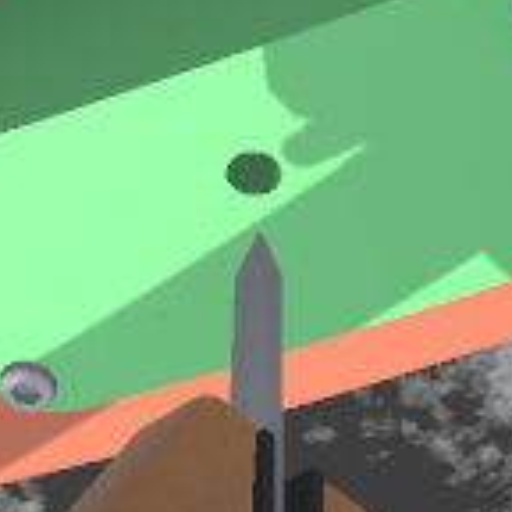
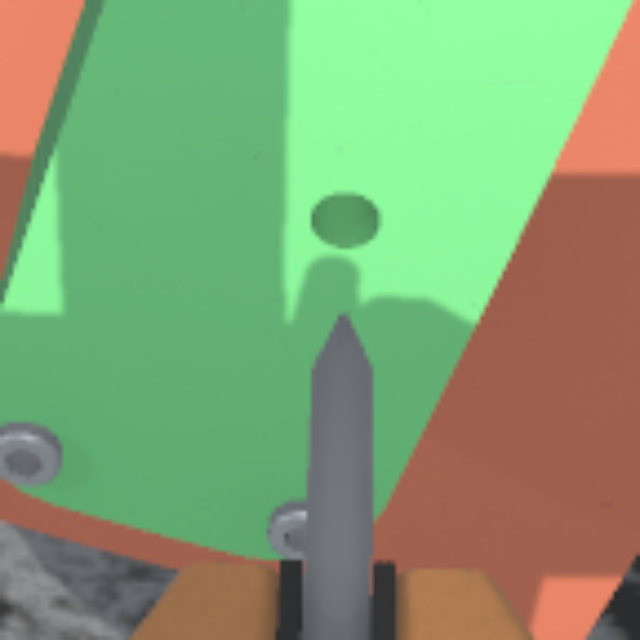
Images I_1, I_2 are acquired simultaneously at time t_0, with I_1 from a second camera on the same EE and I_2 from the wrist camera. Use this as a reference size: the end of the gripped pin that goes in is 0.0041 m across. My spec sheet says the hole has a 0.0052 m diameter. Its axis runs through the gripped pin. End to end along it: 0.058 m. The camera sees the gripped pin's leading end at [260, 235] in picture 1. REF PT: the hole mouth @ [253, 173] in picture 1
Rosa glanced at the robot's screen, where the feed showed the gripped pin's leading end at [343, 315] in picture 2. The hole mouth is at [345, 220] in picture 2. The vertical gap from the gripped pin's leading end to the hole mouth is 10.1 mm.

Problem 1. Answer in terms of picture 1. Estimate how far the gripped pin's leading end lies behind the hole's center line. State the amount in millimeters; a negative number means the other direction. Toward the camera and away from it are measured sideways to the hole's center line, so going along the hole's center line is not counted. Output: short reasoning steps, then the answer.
Picture 1: tip at [260, 235], hole at [253, 173]
Picture 2: tip at [343, 315], hole at [345, 220]
Let g be the gap along the axis, d the offset away from picture 1's camera, and s the offset to the right in picture 1
s ≈ 0.7 mm
In picture 1 it looks 5.5 mm out along the axis: 0.6 g + 0.8 d = 5.5
In picture 2 it looks 6.8 mm out along the axis: 0.59 g - 0.54 d + 0.6 s = 6.8
Solving: g = 10.1 mm, d = -0.7 mm
Answer: -0.7
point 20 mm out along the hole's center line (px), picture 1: [249, 315]
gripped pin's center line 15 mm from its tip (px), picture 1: [257, 351]
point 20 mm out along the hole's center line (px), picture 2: [340, 396]
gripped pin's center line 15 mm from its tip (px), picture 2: [340, 459]
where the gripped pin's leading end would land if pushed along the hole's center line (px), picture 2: [346, 231]
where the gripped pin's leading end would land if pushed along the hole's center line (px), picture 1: [261, 167]
